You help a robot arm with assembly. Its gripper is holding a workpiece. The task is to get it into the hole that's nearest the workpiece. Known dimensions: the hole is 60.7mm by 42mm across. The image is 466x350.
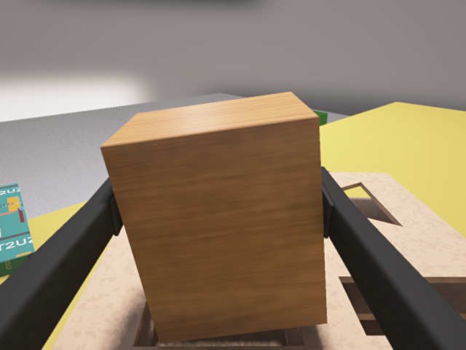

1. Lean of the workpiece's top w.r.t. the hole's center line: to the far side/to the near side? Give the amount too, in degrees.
near side, 1°
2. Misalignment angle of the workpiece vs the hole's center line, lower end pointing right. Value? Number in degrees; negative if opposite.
9
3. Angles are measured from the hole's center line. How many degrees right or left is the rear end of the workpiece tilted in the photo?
9° left.
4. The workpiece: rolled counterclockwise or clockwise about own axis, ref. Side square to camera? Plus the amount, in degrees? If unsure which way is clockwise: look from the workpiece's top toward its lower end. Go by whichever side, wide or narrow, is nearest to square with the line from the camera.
clockwise, 4°
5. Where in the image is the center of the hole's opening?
x=220, y=302
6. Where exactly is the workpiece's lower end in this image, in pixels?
x=240, y=293
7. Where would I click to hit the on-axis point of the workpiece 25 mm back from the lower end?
x=232, y=241
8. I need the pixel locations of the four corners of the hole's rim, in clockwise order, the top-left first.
x=155, y=269, x=284, y=270, x=304, y=345, x=132, y=346
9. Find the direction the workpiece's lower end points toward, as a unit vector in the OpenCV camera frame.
[0.14, 0.91, 0.38]
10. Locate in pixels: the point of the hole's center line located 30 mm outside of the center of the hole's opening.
x=221, y=240
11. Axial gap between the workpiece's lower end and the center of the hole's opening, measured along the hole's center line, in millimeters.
5 mm
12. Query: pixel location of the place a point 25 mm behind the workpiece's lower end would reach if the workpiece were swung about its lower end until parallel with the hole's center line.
x=243, y=240
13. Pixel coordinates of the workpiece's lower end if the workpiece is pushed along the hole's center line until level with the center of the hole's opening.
x=240, y=303
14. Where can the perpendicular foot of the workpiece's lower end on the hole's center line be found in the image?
x=220, y=292
